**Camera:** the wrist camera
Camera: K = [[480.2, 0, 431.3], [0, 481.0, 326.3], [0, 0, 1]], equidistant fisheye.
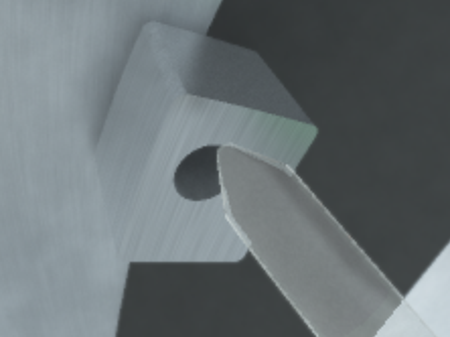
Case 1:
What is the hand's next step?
Swing the held sample tube's back end 8° to the left and 10° nearer to the camera, pivoting on its tip. Move the held sample tube 7.5 mm to the left and 15.9 mm further from the camera. Then slide it straight in.

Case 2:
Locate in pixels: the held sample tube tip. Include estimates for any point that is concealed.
(224, 150)

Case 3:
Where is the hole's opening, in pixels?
(206, 173)

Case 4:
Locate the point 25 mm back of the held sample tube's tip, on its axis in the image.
(274, 213)

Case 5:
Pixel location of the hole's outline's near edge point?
(194, 150)

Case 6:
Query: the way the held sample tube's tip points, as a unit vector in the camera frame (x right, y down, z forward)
[-0.65, -0.75, 0.12]

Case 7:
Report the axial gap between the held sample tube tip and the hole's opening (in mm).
13.0 mm

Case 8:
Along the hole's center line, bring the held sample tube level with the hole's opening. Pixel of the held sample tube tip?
(211, 125)

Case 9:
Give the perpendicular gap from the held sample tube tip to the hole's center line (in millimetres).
17.5 mm
